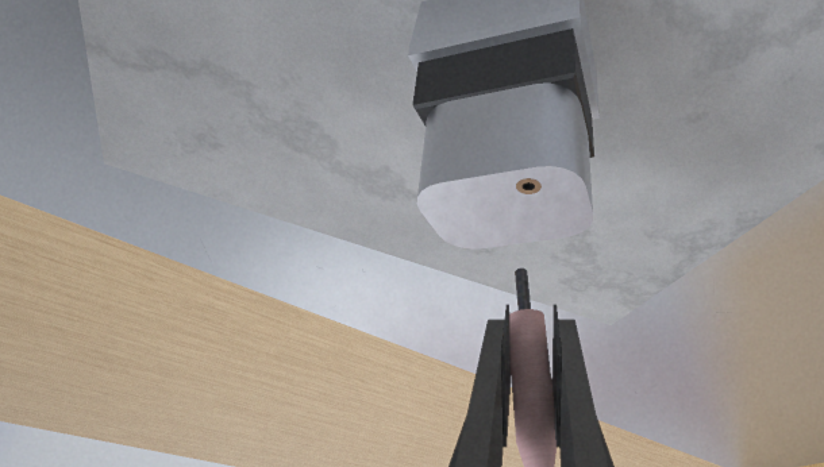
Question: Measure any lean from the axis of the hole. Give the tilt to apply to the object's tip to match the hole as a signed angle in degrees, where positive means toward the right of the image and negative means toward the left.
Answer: +5°

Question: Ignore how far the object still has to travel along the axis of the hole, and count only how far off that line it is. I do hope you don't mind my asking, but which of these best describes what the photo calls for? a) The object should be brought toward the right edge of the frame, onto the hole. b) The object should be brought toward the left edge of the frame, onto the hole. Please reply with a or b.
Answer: a

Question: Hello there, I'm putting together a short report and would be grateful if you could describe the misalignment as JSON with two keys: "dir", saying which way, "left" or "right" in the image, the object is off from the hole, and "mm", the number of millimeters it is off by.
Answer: {"dir": "left", "mm": 2.0}
